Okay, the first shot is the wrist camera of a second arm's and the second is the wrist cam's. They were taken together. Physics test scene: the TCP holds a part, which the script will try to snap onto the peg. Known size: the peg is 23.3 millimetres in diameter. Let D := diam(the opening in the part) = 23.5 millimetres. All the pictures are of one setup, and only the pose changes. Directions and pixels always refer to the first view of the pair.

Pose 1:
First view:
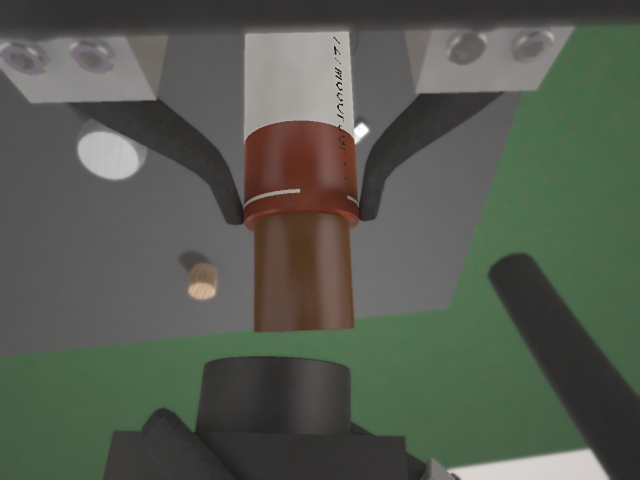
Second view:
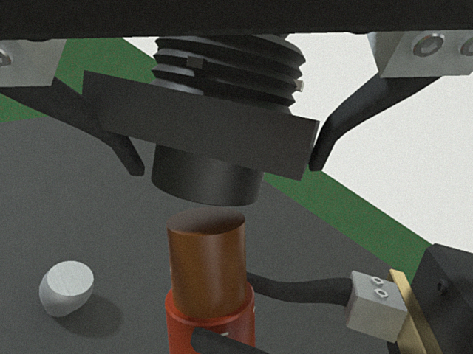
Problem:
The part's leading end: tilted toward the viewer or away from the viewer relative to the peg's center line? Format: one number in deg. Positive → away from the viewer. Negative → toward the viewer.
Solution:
13
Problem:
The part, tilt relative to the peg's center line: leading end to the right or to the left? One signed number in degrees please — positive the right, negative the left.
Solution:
4
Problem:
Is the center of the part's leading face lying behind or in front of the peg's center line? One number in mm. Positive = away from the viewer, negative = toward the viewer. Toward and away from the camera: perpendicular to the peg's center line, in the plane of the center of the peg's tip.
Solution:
2.4
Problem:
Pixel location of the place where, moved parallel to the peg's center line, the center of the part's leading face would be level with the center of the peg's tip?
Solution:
x=278, y=331
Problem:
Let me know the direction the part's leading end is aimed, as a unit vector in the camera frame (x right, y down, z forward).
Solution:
[0.02, -0.90, 0.43]

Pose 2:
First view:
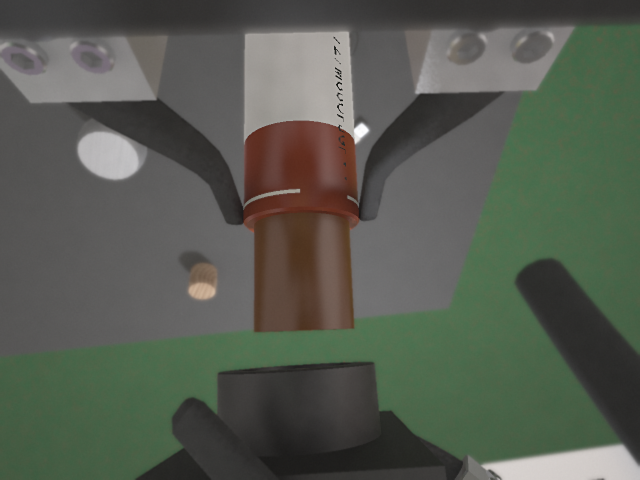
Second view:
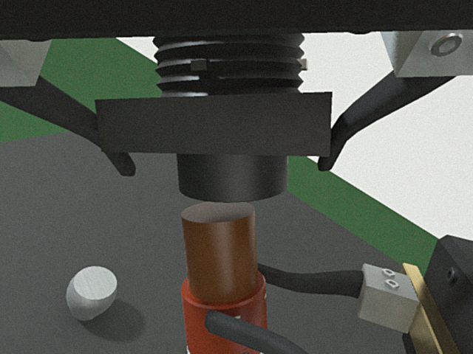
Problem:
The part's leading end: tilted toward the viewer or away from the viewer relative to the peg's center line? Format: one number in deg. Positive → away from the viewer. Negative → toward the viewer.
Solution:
2
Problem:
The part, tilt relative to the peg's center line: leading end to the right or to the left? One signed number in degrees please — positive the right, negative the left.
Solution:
-1
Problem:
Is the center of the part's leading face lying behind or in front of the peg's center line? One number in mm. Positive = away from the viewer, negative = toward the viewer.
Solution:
-5.1
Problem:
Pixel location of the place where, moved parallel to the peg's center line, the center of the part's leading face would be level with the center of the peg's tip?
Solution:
x=296, y=330
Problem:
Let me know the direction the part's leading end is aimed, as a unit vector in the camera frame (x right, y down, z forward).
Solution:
[-0.06, -0.97, 0.25]

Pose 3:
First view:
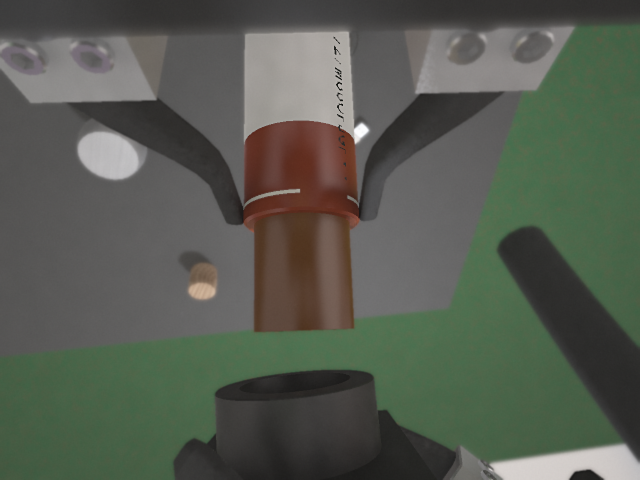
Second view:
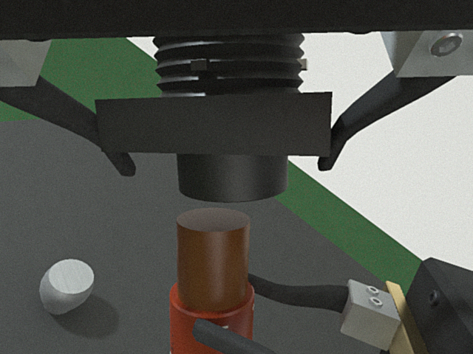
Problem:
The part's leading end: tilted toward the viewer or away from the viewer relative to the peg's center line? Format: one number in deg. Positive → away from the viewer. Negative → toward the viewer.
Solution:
-2
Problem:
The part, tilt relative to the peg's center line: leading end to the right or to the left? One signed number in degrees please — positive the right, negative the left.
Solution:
-3
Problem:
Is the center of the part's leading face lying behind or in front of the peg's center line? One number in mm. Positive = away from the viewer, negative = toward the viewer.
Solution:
-5.5
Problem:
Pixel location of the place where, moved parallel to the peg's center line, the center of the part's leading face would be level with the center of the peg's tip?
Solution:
x=294, y=330
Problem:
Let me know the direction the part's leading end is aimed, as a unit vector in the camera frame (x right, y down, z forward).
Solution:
[-0.09, -0.98, 0.17]

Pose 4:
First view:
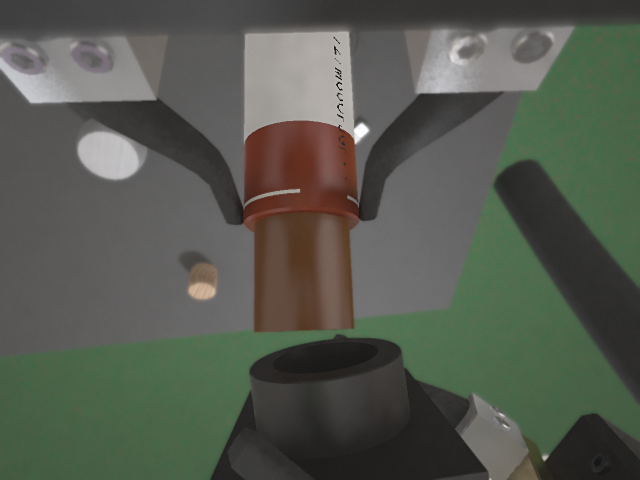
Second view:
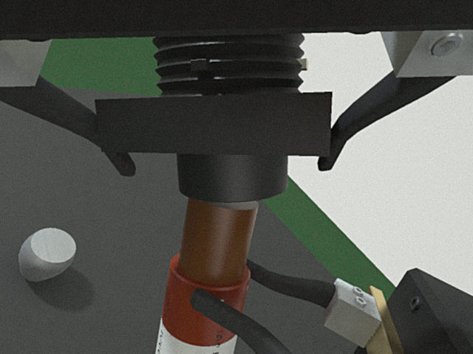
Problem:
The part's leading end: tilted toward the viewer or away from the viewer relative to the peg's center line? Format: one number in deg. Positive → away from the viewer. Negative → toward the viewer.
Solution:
-11
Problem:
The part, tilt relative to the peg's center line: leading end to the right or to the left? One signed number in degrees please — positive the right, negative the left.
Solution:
-6
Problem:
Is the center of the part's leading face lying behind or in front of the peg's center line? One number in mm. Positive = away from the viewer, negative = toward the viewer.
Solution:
-3.6
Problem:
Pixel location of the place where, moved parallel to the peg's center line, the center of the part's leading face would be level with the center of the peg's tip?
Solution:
x=324, y=329
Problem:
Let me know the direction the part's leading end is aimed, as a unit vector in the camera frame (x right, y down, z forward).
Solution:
[-0.13, -0.99, 0.01]

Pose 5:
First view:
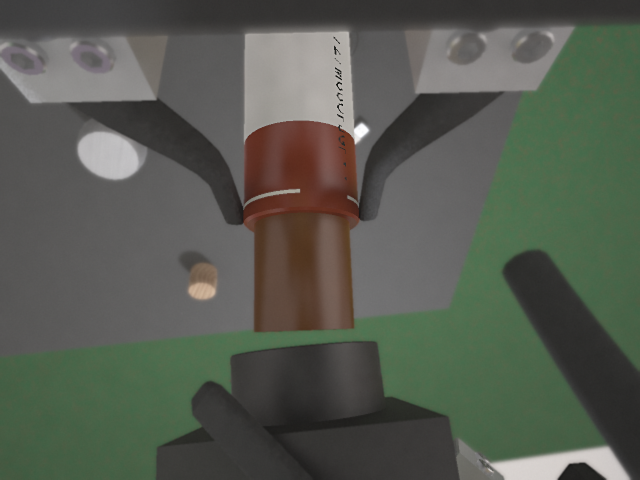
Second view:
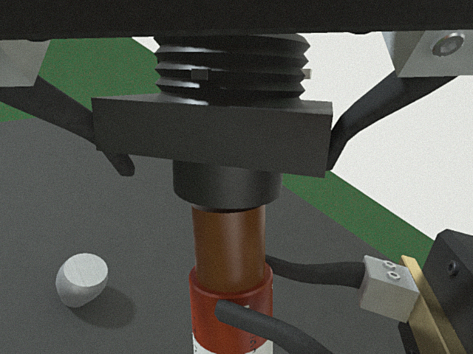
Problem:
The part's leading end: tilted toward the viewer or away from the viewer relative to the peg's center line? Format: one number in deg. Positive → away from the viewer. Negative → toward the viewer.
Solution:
5
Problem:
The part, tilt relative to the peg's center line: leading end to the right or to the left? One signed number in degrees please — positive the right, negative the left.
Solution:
-3
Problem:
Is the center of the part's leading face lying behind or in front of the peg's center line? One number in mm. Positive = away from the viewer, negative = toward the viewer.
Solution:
0.0
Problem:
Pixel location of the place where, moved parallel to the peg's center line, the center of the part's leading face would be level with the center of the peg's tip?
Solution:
x=304, y=330
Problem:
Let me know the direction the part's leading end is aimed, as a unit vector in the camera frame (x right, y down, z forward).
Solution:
[-0.10, -0.95, 0.30]

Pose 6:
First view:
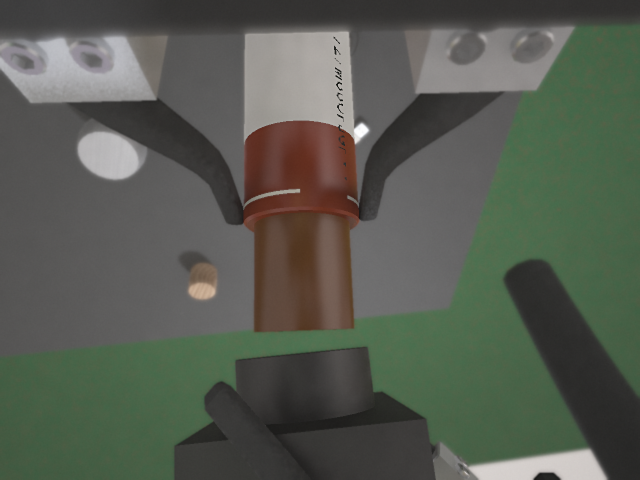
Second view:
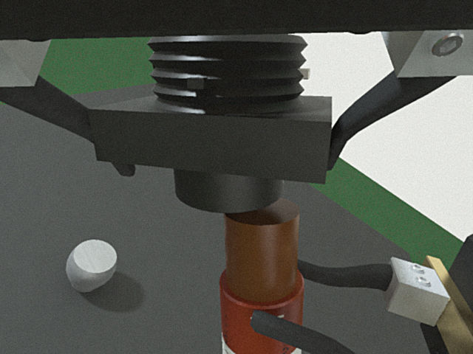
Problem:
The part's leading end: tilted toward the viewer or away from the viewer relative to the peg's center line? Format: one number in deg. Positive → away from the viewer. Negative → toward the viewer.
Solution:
3
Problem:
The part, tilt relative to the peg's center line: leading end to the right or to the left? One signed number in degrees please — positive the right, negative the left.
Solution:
-3
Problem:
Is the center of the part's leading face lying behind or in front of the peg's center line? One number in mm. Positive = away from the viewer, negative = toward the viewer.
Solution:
10.4
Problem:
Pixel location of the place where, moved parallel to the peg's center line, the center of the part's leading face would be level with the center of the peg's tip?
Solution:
x=301, y=331
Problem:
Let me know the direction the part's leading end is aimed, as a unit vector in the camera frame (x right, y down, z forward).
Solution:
[-0.10, -0.96, 0.26]
